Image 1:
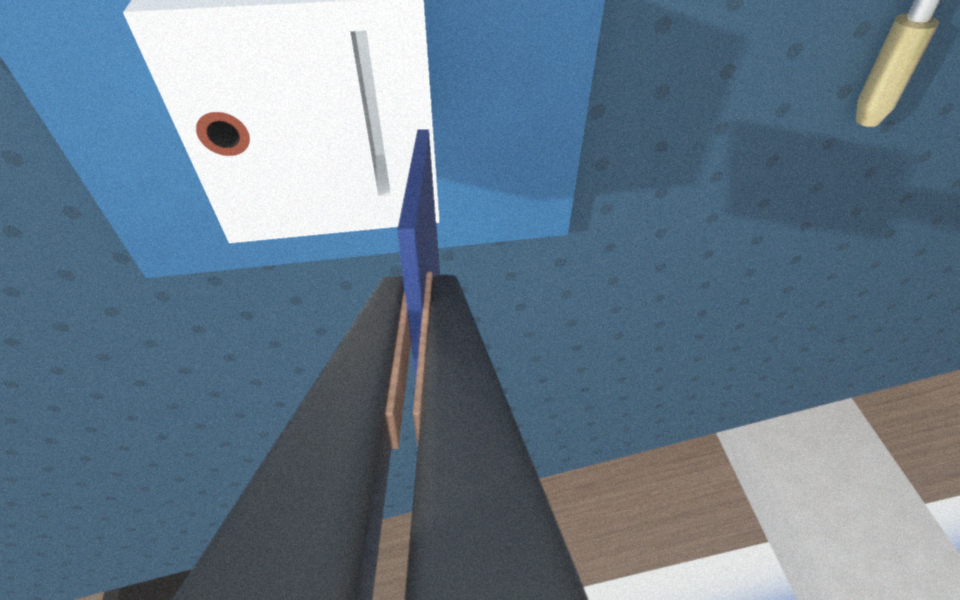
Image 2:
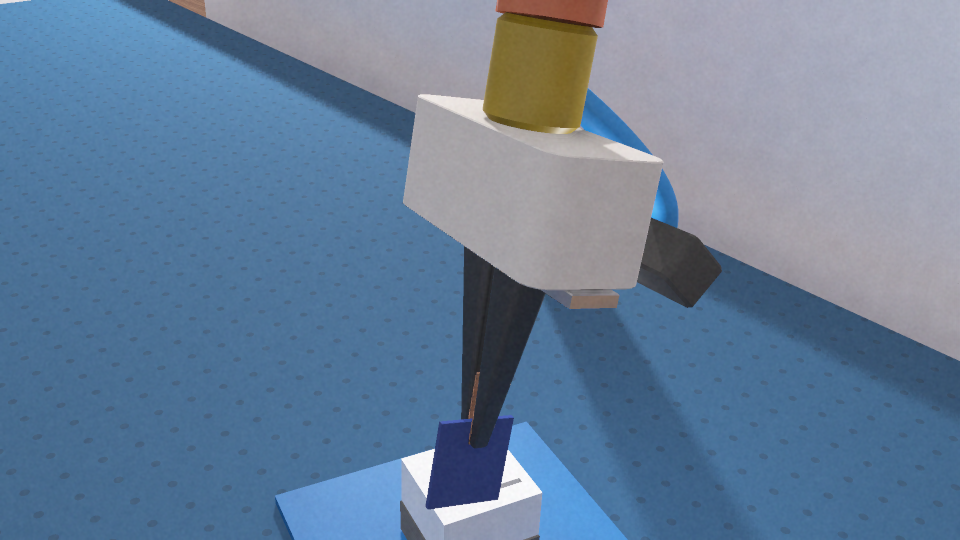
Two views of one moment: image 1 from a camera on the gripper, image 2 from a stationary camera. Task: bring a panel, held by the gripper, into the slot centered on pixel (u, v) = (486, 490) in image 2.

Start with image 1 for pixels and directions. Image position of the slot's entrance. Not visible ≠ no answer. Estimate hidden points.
x=373, y=123
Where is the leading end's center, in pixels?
x=429, y=209
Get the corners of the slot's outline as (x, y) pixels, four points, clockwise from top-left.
x=349, y=30, x=366, y=29, x=391, y=195, x=378, y=196
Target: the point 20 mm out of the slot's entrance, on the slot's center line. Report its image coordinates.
x=376, y=179
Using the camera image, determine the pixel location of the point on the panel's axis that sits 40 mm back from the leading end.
x=418, y=315
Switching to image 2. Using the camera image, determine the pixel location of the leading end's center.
x=462, y=503
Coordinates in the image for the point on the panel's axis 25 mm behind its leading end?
x=470, y=455
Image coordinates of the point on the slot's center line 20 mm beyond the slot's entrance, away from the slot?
x=488, y=458
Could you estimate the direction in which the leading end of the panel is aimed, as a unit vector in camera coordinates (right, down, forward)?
[-0.16, 0.94, 0.29]
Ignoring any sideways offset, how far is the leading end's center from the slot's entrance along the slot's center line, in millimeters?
7.4 mm
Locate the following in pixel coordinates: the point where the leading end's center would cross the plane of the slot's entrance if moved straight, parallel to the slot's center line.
x=461, y=515
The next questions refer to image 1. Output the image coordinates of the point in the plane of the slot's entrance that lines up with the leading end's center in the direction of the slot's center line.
x=426, y=189
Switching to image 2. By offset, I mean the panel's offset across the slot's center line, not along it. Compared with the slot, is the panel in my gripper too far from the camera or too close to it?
It's too close to the camera.
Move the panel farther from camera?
Yes
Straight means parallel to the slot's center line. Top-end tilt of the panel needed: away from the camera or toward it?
The top end needs tilting 12.2° toward the camera.
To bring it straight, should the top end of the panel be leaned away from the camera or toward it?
Lean it 12.2 degrees toward the camera.
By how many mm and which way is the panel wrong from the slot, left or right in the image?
11.3 mm left
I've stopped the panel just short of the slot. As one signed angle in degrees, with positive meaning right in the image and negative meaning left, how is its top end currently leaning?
6.9°
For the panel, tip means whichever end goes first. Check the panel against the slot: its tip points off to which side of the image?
Left
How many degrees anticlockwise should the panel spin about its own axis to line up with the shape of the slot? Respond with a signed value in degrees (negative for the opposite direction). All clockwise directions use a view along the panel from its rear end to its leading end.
0.0
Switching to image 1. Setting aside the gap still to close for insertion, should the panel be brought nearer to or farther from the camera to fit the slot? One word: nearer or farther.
nearer
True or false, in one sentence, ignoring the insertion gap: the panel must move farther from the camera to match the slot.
False, it must not move farther from the camera.
